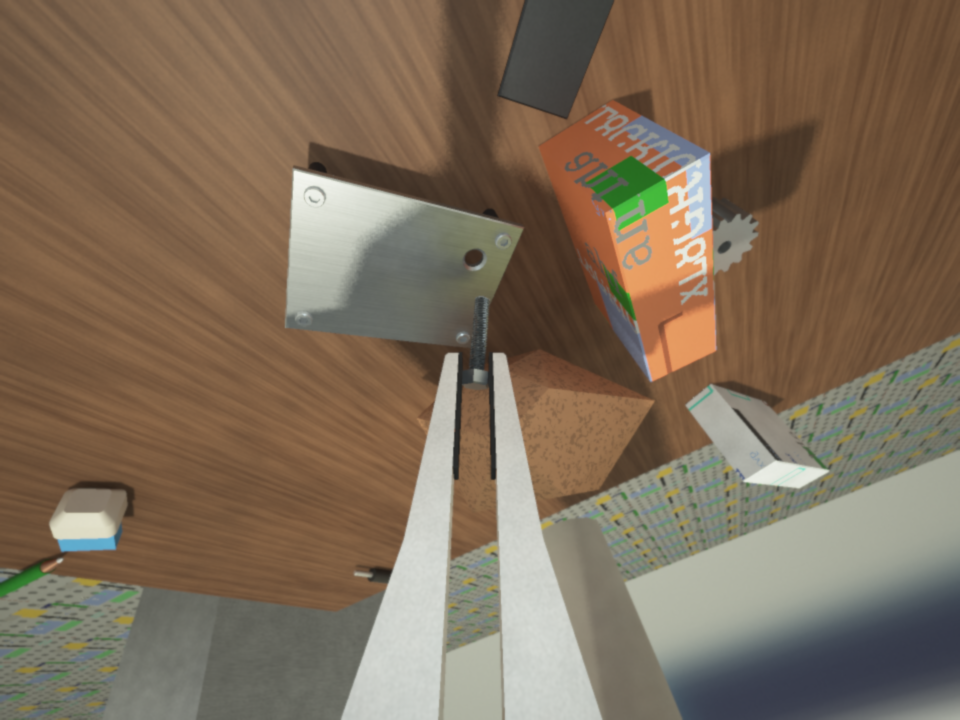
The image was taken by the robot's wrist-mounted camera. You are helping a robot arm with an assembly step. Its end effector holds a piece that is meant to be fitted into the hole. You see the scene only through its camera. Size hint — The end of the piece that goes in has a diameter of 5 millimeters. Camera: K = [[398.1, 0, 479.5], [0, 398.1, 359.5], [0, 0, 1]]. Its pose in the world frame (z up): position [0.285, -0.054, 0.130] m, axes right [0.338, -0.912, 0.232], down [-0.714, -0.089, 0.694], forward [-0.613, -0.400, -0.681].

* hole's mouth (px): (474, 259)
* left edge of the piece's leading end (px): (475, 299)
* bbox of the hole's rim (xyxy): [465, 251, 484, 268]
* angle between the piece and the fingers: 24.1°
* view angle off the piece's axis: 62.1°
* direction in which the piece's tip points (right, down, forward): [0.08, -0.94, 0.33]
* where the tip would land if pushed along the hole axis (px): (475, 283)
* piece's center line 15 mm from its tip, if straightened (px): (494, 329)
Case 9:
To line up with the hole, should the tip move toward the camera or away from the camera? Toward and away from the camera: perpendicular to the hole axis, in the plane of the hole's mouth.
toward
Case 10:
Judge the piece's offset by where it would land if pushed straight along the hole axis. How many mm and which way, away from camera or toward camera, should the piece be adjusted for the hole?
8.7 mm toward the camera.
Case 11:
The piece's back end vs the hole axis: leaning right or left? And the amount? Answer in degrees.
23.8° left
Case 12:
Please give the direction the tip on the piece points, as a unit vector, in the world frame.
[0.50, -0.12, -0.86]
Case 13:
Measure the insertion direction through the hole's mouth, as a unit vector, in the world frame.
[0.00, 0.00, -1.00]
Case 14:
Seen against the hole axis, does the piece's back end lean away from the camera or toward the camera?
away
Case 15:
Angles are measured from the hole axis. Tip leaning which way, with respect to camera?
Toward the camera.
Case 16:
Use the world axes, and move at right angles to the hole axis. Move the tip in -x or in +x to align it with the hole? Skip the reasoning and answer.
+x
